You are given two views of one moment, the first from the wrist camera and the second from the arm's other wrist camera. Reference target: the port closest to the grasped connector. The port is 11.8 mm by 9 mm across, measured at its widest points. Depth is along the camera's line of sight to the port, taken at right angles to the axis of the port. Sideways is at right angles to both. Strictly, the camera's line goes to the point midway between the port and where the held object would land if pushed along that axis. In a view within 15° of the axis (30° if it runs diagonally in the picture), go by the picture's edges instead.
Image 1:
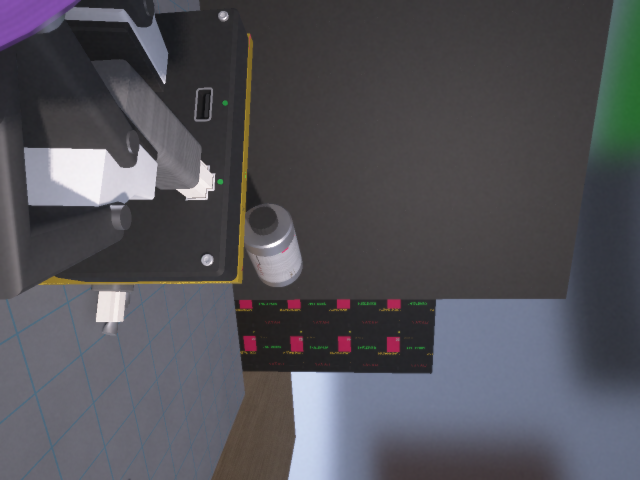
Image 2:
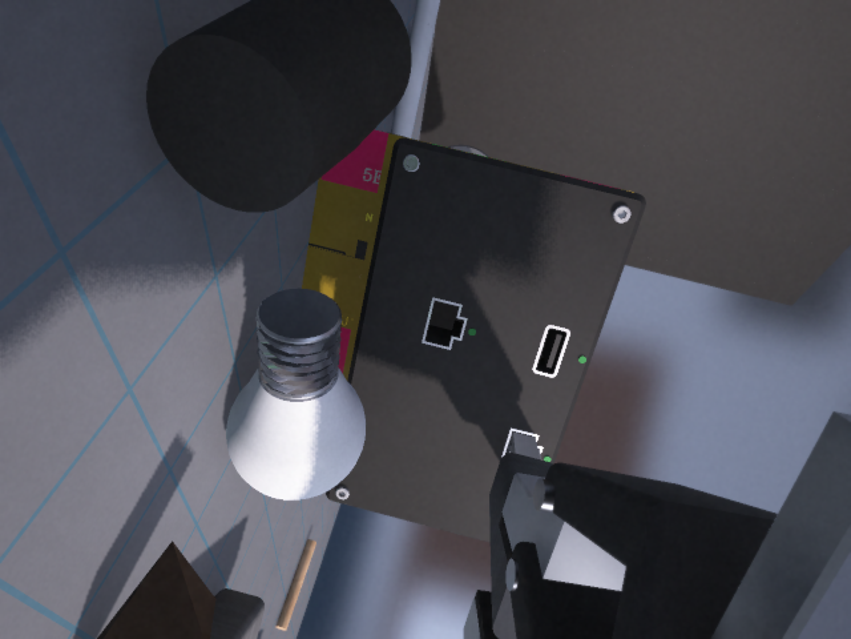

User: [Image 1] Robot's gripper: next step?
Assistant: It's lined up and straight, so slide it straight in.
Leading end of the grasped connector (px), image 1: (197, 182)
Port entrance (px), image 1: (197, 182)
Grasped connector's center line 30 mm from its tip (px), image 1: (155, 144)
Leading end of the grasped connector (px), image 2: (518, 451)
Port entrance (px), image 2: (518, 451)
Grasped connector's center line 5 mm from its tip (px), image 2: (519, 461)
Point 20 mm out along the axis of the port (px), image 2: (524, 494)
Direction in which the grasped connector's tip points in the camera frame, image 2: [0.10, -0.29, 0.95]
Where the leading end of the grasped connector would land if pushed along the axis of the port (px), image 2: (518, 451)
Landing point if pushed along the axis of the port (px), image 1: (198, 182)
